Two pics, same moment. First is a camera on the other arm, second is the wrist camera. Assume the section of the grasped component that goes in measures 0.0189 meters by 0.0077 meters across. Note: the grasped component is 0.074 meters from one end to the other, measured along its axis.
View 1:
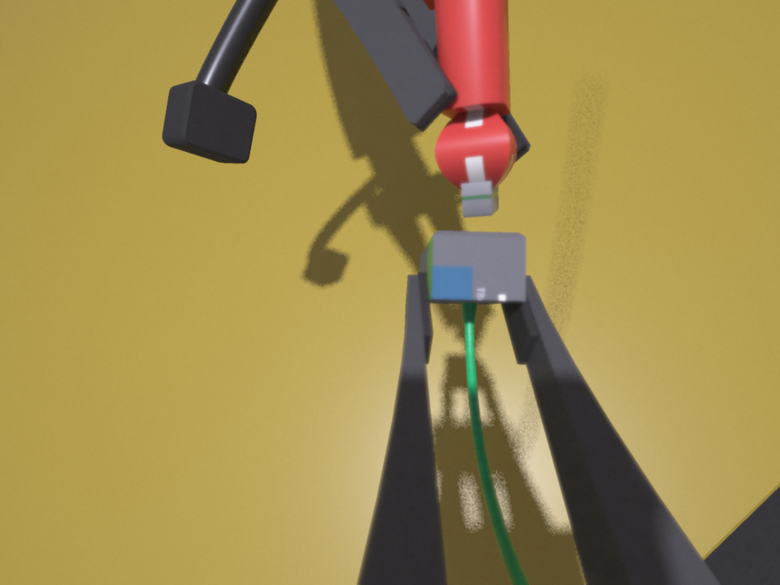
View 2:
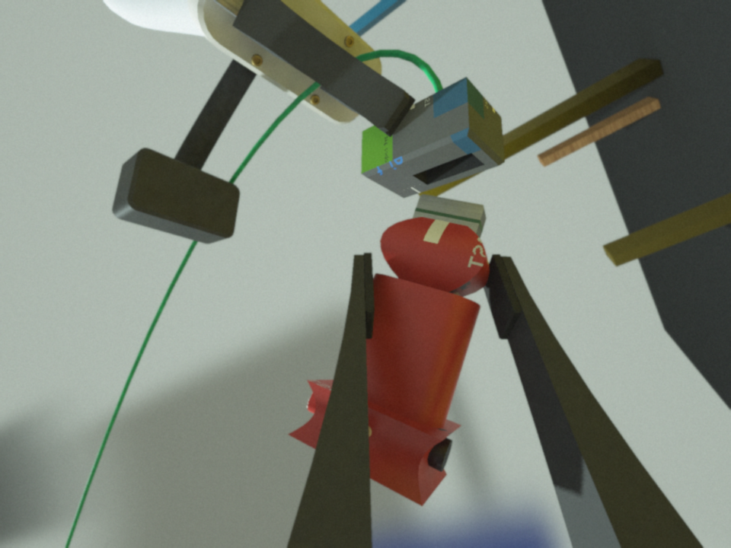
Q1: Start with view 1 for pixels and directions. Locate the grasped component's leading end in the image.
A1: (482, 213)

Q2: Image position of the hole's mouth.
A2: (470, 246)

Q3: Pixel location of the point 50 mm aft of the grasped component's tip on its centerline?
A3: (473, 14)

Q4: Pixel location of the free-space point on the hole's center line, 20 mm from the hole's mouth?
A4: (471, 177)

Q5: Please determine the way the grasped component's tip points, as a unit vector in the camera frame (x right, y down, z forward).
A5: [0.10, 0.96, 0.25]

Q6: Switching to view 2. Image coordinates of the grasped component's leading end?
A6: (453, 204)

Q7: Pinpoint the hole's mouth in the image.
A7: (447, 170)

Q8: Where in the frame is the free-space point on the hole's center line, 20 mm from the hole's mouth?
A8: (449, 234)

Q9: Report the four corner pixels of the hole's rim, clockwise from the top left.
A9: (412, 175), (471, 152), (484, 164), (427, 184)

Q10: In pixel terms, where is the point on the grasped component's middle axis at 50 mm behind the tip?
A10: (399, 369)

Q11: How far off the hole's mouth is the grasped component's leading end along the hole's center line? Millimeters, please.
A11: 10 mm

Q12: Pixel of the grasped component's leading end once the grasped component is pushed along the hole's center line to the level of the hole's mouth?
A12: (452, 174)

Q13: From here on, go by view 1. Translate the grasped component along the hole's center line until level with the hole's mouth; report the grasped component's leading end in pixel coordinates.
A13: (481, 246)

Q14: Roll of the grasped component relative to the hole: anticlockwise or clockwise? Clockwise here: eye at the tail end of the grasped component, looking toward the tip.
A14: clockwise

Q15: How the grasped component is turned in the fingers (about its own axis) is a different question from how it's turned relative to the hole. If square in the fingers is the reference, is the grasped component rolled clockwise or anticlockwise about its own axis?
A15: anticlockwise

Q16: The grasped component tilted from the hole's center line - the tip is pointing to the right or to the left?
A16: right

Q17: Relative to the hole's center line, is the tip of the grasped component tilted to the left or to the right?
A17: right

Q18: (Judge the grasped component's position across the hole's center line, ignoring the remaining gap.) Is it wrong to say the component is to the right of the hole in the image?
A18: No

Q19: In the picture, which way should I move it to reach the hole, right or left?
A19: left

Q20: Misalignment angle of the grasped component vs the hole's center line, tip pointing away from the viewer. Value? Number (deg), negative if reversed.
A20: 18.9

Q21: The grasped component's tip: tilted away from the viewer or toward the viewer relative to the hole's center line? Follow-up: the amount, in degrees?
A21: away, 18.9°
